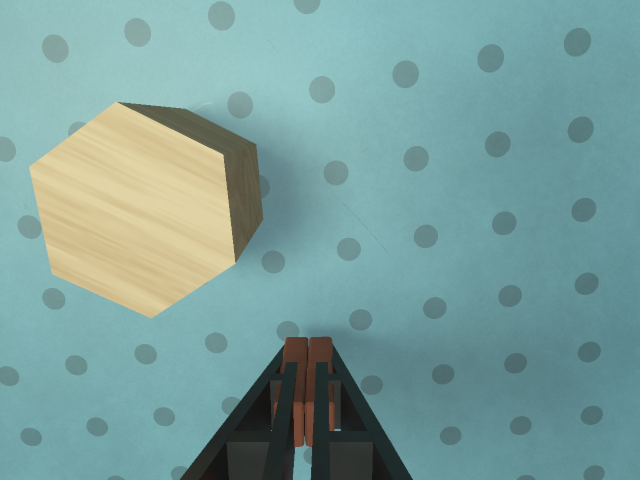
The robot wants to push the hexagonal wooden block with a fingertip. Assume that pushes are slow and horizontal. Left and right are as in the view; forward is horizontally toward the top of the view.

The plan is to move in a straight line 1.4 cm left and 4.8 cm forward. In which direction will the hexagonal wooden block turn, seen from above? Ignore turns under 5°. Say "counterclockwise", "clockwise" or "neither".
counterclockwise

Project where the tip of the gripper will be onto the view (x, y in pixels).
(252, 180)

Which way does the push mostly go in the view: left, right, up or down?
up

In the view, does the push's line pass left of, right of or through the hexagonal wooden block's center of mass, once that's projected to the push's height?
Right of it
